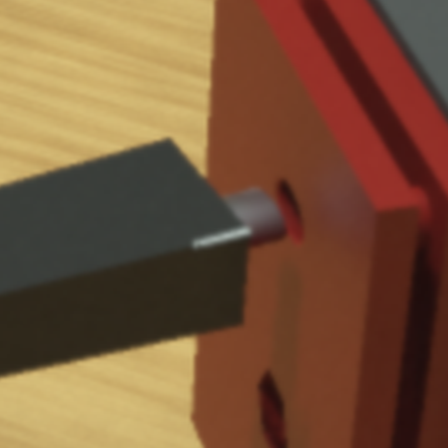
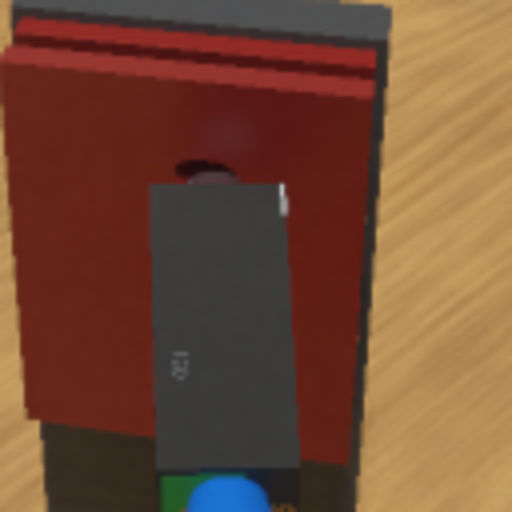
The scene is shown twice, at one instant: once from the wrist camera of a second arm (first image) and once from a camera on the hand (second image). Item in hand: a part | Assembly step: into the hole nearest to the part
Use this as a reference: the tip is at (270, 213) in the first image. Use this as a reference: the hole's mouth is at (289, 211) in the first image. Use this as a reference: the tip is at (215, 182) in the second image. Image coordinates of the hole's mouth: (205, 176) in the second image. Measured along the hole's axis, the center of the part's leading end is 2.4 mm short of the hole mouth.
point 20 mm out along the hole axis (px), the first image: (70, 238)
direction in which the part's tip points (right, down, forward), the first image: [0.91, -0.22, 0.36]
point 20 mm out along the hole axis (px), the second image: (174, 296)
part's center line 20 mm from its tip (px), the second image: (220, 307)
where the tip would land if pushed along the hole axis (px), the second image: (218, 169)
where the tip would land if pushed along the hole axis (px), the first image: (296, 210)
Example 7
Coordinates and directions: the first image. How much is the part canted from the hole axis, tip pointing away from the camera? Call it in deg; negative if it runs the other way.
9
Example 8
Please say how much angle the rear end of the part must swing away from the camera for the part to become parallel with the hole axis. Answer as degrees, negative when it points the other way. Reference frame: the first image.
9
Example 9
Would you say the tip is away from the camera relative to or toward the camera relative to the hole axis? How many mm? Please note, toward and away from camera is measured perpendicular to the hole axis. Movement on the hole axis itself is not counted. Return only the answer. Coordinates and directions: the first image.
toward, 2.0 mm
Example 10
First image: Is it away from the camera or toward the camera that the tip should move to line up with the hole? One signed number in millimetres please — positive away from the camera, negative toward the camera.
2.0
